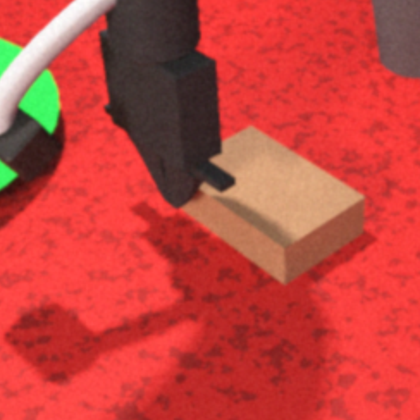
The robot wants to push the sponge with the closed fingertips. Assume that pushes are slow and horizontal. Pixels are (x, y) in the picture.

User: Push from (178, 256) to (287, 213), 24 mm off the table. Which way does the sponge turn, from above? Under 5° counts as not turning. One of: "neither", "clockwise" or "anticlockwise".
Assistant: anticlockwise
